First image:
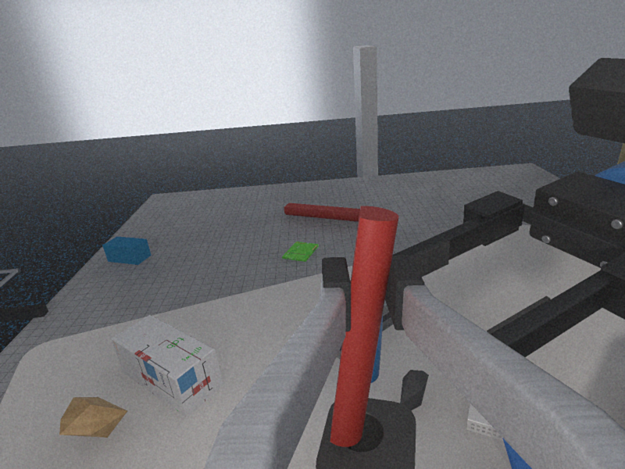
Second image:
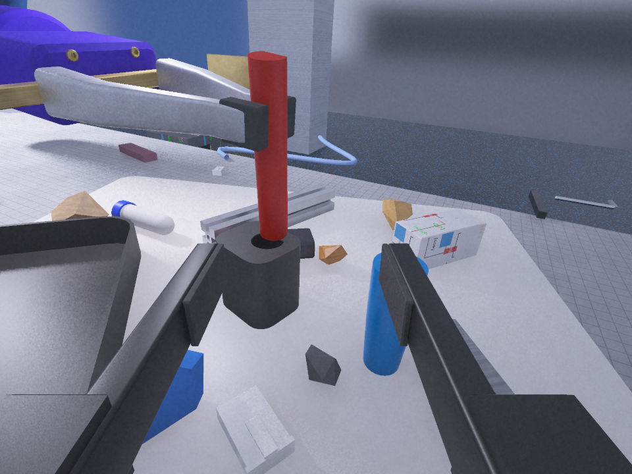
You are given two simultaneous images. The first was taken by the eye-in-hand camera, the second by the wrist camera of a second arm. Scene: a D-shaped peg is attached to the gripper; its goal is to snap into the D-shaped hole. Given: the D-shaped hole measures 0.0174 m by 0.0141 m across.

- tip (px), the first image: (342, 430)
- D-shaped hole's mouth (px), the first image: (360, 430)
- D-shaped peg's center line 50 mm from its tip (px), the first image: (358, 318)
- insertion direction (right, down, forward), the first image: [0.08, 0.90, 0.43]
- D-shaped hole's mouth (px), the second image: (267, 240)
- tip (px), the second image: (273, 231)
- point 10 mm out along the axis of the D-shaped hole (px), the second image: (267, 223)
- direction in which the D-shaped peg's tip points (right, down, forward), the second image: [-0.05, 0.76, 0.65]
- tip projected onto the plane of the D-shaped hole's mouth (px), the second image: (273, 234)
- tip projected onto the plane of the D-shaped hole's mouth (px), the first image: (342, 433)
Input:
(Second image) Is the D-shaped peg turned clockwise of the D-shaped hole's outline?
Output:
No.
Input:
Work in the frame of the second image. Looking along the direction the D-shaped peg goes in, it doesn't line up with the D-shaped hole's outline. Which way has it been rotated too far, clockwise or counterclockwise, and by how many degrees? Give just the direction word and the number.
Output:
counterclockwise 8
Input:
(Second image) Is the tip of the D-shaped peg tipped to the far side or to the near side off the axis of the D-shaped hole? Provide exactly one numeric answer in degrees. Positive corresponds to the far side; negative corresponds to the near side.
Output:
11
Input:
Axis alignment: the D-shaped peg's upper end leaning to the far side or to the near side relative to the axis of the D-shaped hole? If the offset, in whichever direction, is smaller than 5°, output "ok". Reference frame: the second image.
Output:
near side
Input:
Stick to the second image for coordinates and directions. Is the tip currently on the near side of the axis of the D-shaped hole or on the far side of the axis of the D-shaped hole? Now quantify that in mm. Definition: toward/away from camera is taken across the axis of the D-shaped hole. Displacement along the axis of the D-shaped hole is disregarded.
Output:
far side, 6.2 mm
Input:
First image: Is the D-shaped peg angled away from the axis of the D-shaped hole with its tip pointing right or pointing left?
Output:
left
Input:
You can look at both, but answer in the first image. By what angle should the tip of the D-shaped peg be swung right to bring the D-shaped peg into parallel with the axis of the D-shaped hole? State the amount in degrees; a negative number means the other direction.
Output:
9
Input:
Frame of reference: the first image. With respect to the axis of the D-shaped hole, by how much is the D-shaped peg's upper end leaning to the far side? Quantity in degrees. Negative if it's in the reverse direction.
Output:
6
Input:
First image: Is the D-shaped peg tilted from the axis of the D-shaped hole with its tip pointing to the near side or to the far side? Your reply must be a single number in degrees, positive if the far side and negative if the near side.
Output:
-6
